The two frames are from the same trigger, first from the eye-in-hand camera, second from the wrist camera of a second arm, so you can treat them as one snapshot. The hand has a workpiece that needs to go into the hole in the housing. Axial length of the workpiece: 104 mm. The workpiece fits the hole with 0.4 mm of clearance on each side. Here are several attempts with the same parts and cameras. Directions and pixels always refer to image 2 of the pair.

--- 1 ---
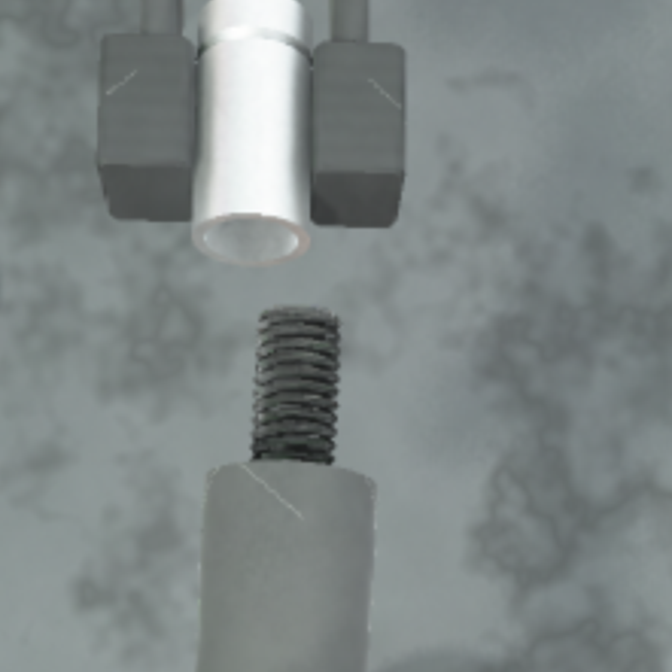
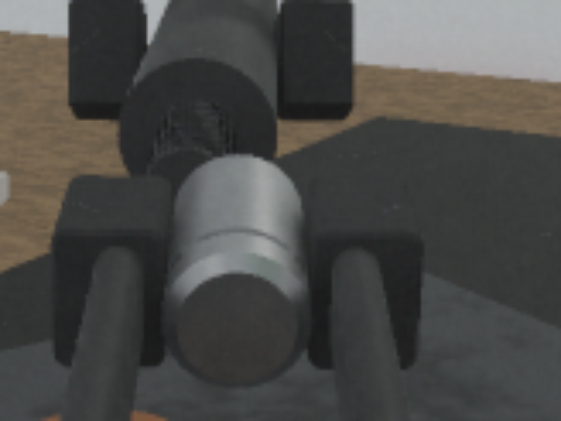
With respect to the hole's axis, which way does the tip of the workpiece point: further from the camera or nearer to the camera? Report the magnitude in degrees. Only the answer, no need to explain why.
1° nearer
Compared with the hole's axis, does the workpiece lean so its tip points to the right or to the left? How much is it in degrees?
2° left
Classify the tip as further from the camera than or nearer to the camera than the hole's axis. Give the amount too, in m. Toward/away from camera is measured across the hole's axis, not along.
0.0007 m further
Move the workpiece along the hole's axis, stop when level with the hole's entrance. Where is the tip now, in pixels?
[183, 218]
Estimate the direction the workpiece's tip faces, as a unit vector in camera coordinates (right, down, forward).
[0.00, 0.31, -0.95]

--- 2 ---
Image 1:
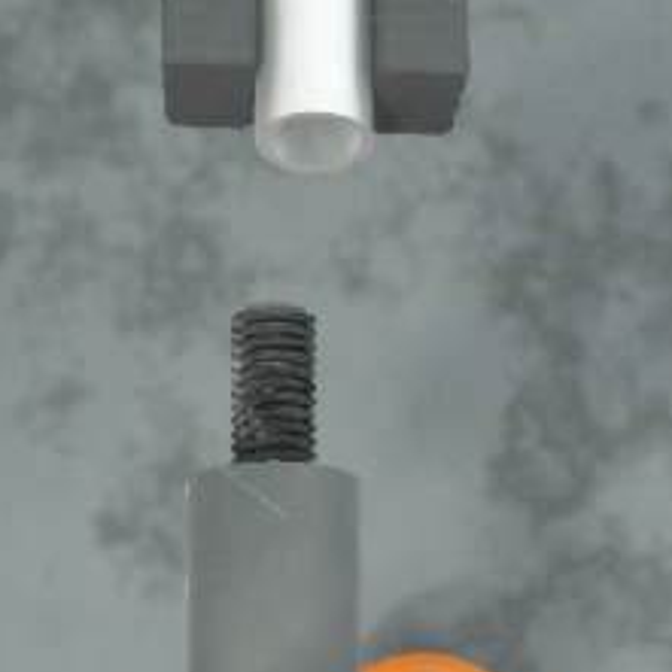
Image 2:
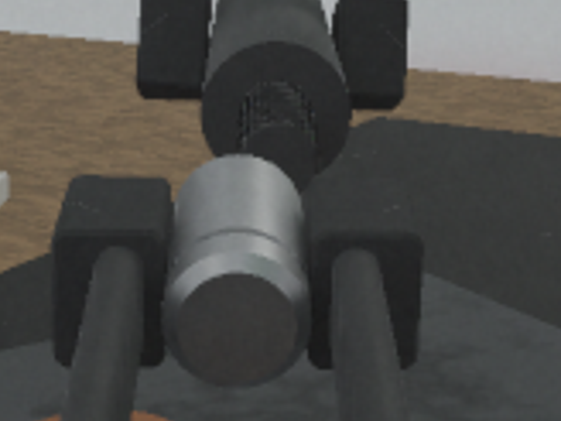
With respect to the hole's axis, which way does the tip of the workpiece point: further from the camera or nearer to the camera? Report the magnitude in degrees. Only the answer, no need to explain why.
1° nearer
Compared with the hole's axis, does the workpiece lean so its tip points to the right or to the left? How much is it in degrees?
0°
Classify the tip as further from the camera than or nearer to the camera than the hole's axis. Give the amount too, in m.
0.0012 m further
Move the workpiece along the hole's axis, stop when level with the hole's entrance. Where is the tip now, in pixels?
[283, 224]
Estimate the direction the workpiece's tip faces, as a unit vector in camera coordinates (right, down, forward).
[0.03, 0.30, -0.95]

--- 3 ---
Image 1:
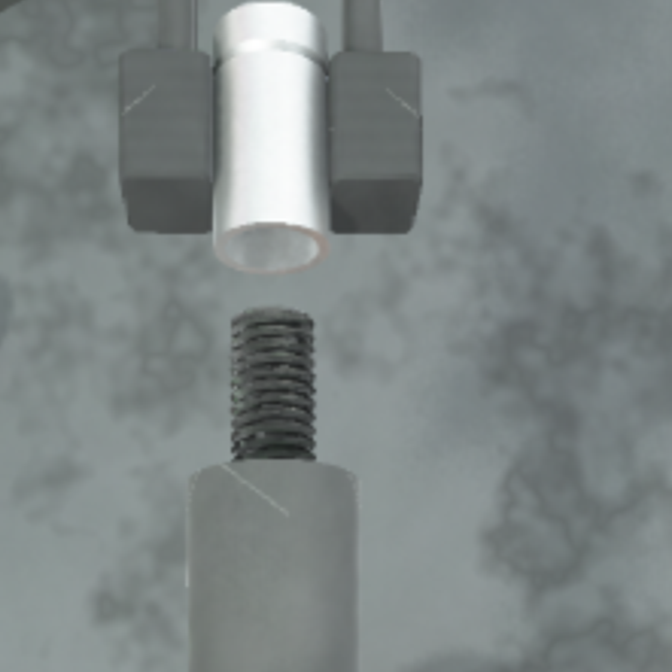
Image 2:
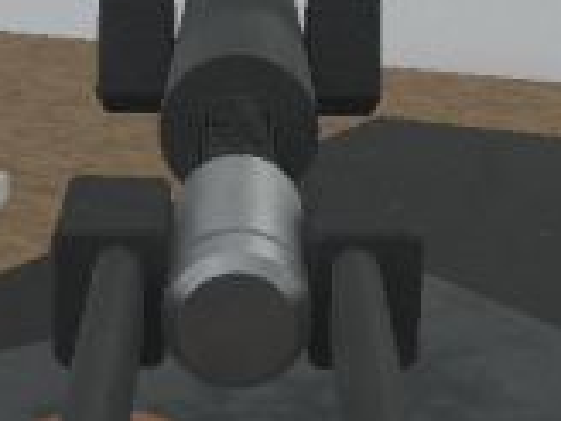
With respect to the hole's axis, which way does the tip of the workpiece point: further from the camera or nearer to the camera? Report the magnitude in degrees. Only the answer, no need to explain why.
0°
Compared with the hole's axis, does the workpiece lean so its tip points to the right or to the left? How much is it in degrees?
0°
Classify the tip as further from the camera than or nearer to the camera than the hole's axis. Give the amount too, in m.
0.0000 m
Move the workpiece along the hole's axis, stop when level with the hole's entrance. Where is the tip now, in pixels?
[238, 215]
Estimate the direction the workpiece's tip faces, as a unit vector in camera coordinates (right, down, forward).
[0.03, 0.33, -0.94]

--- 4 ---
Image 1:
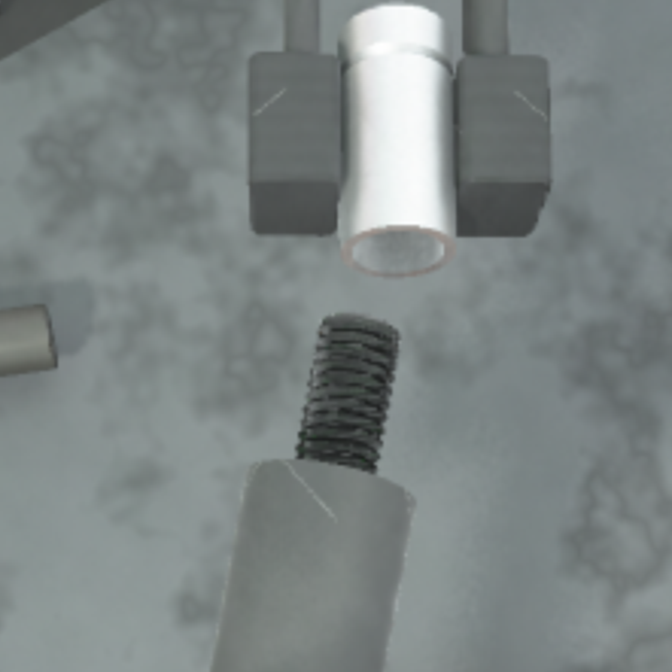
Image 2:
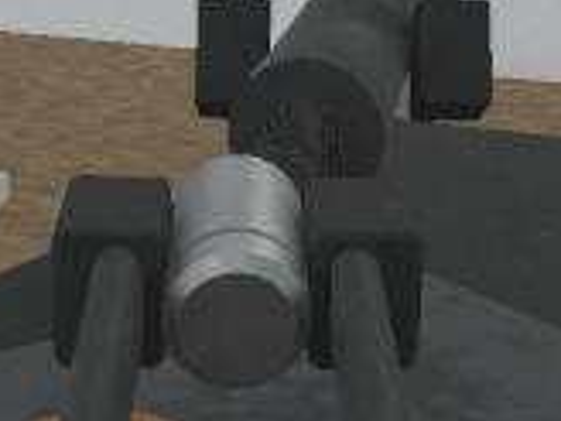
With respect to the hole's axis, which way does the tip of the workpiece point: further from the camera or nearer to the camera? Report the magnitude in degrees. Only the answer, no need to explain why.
1° nearer
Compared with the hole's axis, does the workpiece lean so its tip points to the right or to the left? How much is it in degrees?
11° left
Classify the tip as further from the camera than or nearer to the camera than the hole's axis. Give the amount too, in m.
0.0006 m further
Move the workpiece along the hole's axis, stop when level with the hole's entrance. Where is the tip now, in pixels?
[280, 219]
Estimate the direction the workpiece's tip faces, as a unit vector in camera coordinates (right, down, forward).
[-0.16, 0.32, -0.94]

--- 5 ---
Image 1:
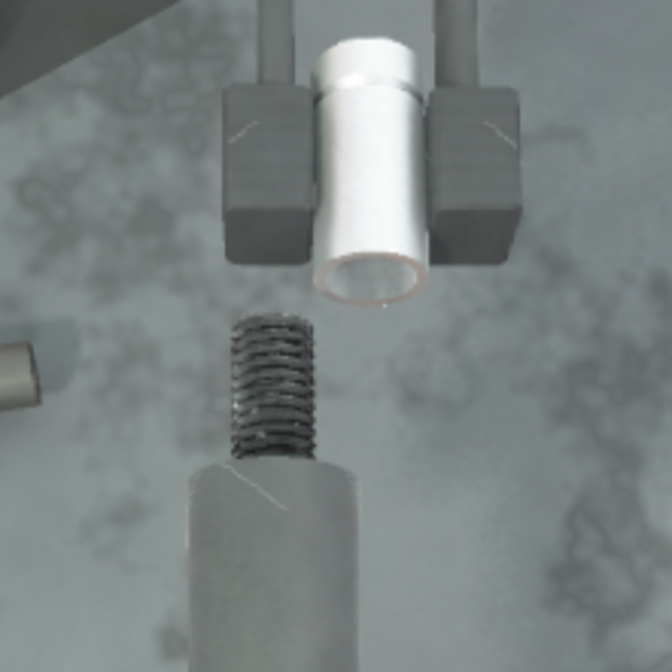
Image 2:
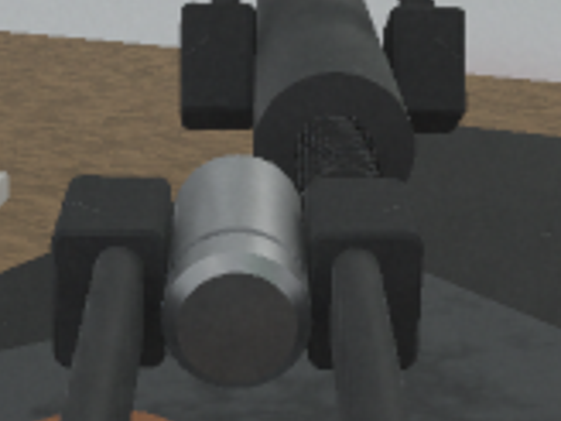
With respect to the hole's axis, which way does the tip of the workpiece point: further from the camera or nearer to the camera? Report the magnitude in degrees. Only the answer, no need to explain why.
0°
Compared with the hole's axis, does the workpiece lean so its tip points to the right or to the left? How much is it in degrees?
0°
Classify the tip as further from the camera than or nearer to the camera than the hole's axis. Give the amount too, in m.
0.0023 m further
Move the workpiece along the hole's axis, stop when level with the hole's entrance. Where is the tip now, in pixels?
[347, 226]
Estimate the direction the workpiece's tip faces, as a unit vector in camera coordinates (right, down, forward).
[0.03, 0.33, -0.94]
